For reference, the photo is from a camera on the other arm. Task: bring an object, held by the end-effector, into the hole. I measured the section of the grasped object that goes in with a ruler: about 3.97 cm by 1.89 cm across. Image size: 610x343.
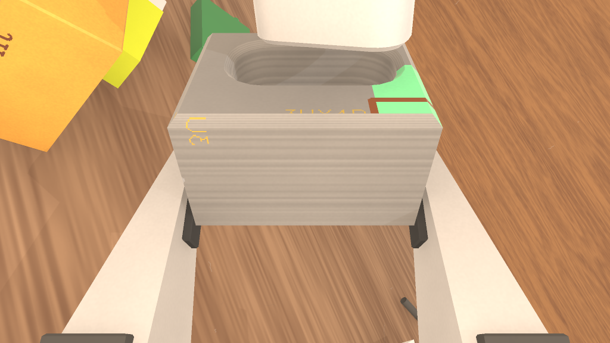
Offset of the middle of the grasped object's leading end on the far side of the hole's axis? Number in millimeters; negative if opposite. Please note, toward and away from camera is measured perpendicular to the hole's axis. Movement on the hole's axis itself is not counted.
-0.5
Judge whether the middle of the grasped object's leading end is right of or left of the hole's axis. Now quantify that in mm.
4.6 mm right
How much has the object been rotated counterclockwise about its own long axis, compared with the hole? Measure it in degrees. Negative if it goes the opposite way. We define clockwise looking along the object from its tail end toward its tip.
-23.4
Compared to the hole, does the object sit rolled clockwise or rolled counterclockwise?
Clockwise
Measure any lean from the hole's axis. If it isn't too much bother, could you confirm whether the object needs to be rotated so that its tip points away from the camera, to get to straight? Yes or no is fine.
Yes
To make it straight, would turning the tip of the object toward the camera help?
No
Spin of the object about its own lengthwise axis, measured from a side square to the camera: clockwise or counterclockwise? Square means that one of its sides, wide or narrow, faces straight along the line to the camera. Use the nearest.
Clockwise
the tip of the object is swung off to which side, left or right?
right
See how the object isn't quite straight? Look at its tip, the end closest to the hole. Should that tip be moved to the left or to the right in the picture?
Left
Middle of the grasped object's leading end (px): [332, 38]
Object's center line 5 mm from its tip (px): [331, 18]
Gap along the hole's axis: 6.3 mm
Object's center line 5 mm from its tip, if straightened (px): [333, 18]
